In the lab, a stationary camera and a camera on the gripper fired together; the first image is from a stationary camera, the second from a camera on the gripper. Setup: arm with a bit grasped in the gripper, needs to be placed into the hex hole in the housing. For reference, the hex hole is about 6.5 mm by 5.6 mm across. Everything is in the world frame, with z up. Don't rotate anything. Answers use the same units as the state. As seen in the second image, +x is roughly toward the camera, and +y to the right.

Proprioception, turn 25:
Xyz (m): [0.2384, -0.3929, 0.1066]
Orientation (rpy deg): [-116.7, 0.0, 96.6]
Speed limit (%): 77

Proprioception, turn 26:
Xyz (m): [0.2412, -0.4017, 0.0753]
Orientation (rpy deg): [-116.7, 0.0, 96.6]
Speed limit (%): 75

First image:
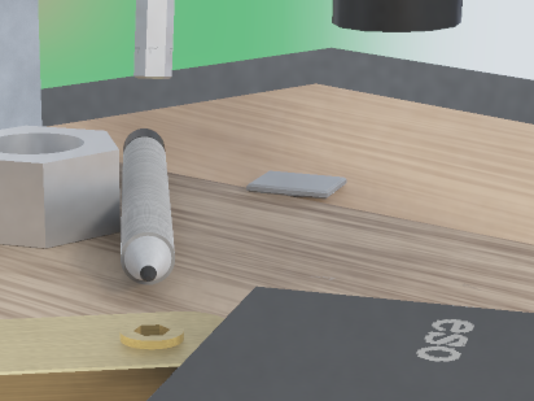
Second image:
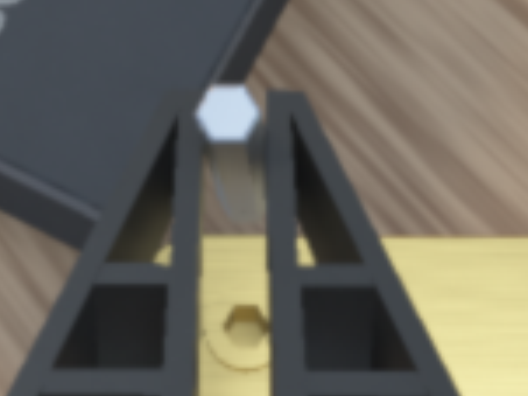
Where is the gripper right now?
[0.2412, -0.4017, 0.0753]
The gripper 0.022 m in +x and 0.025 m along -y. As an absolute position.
[0.2632, -0.4267, 0.0753]
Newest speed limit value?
75%
